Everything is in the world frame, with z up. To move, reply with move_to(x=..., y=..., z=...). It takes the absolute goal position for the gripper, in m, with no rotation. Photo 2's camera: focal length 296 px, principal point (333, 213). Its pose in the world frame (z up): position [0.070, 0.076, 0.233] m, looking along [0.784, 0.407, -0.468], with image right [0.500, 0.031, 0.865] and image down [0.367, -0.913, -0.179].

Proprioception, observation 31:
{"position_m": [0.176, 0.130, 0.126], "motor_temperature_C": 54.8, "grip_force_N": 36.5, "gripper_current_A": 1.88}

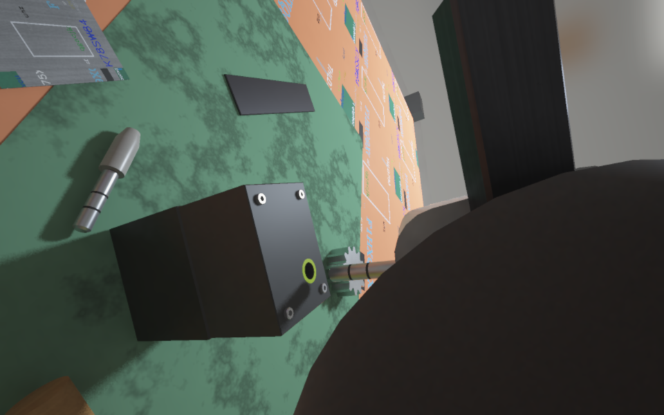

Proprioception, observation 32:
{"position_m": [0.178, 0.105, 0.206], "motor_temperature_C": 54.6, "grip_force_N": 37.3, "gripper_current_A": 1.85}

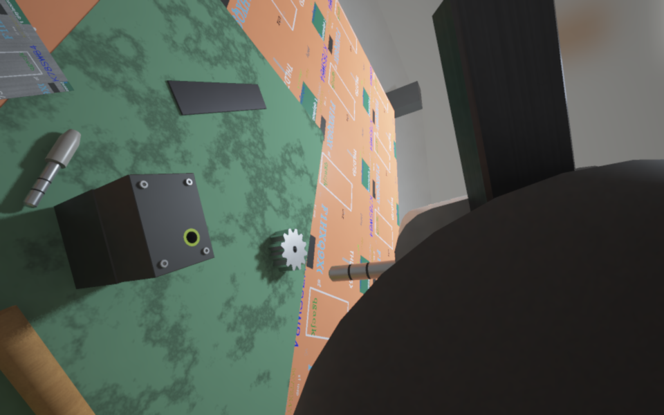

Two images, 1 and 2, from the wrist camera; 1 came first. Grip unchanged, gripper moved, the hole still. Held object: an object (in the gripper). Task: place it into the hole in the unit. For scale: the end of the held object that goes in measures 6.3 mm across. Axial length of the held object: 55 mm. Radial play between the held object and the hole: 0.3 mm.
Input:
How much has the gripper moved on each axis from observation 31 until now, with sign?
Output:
[0.002, -0.025, 0.080]
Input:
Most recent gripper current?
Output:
1.85 A
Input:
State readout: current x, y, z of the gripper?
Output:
[0.178, 0.105, 0.206]
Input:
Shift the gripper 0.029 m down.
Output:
move_to(x=0.178, y=0.105, z=0.177)
